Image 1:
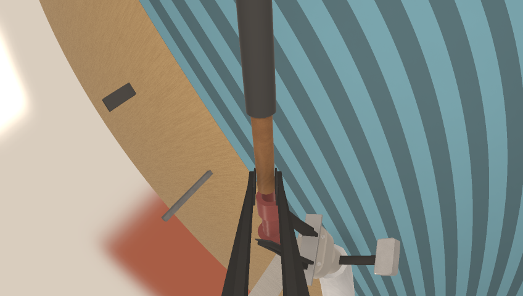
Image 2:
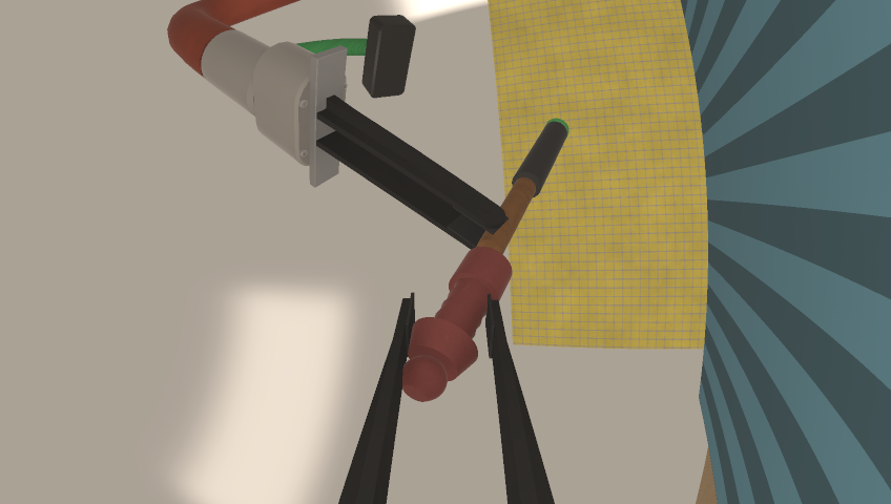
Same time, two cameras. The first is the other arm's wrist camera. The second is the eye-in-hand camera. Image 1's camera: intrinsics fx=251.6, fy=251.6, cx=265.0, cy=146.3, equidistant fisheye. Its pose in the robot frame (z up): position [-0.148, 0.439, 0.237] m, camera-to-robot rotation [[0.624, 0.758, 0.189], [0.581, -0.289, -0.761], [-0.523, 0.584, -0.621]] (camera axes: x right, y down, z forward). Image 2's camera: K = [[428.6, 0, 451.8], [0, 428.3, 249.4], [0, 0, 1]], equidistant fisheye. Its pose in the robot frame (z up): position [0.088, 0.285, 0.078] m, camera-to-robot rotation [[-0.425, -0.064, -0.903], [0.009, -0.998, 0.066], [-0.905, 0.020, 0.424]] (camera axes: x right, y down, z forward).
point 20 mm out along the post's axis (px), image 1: (267, 207)
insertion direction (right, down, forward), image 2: [0.40, -0.60, 0.69]
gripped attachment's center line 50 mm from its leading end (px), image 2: (438, 353)
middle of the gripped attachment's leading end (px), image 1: (270, 195)
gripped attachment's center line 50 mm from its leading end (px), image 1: (272, 233)
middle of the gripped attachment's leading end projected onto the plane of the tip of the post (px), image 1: (269, 186)
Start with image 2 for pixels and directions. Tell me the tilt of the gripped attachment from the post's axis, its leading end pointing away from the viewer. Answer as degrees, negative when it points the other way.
0
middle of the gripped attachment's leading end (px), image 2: (488, 266)
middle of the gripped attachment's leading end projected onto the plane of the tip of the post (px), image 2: (495, 253)
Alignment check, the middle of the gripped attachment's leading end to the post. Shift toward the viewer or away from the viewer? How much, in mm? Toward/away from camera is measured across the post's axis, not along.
away, 2.5 mm
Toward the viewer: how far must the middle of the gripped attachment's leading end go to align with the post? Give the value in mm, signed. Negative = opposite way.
-2.5
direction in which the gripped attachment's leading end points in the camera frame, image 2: [0.41, -0.59, 0.70]
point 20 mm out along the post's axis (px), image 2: (471, 282)
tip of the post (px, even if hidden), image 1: (266, 189)
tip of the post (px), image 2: (487, 253)
